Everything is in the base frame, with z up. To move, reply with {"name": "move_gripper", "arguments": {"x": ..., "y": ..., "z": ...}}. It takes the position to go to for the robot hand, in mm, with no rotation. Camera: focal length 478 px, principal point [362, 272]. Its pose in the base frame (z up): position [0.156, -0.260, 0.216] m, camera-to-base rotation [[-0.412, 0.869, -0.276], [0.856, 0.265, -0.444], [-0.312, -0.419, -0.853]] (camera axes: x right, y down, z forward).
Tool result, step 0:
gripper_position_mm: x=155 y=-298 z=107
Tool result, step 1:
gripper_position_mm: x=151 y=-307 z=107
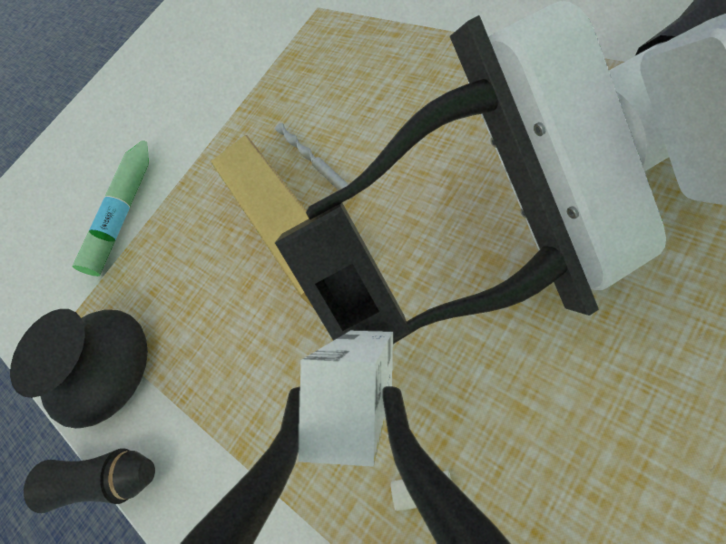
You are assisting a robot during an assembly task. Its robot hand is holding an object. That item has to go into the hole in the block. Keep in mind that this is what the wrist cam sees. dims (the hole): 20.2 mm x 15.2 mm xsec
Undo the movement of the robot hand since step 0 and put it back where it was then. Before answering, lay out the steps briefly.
Now at x=151 y=-307 z=107
Move by x=4 y=9 z=0
x: 151 + 4 = 155
y: -307 + 9 = -298
z: 107 + 0 = 107
So: {"name": "move_gripper", "arguments": {"x": 155, "y": -298, "z": 107}}

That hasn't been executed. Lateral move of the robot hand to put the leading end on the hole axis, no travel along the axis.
{"name": "move_gripper", "arguments": {"x": 138, "y": -317, "z": 122}}
